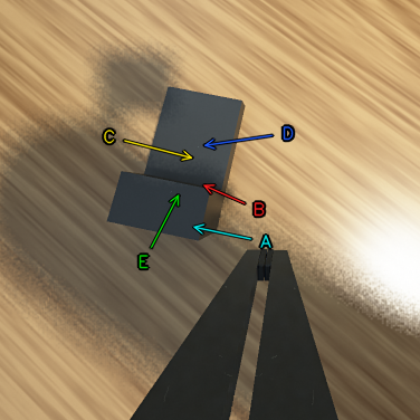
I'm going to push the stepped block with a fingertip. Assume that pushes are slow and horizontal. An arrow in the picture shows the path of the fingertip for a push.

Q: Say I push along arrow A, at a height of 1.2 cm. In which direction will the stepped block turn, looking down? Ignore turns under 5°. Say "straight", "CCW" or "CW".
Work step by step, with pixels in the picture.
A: The push goes from (251, 239) to (194, 227).
In the picture, it goes mostly left.
The center of mass is at (183, 174).
The push's line passes below the center of mass.
Pushing left, below the center of mass, turns it clockwise.
Answer: CW
